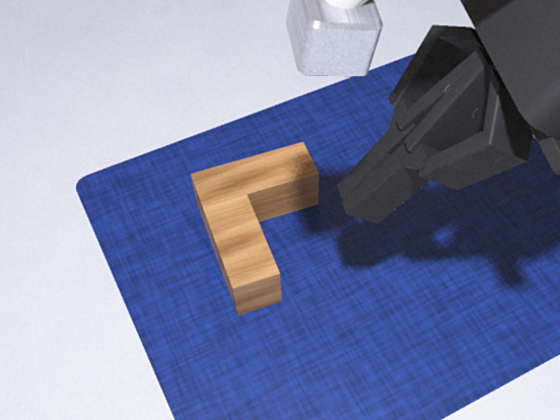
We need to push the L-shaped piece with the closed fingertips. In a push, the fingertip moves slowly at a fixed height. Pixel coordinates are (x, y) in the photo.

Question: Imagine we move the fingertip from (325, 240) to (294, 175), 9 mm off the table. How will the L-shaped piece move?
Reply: It slides, and turns counterclockwise by about 30° (seen from above).
